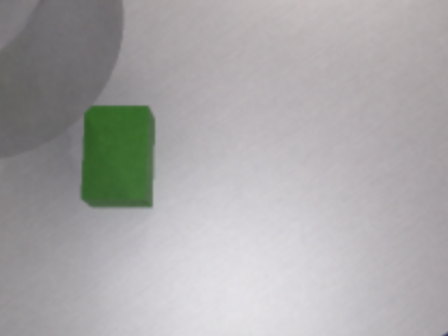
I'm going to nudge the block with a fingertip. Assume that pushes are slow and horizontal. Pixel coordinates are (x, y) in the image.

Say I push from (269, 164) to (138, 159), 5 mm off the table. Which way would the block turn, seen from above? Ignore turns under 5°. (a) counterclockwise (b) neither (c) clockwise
b
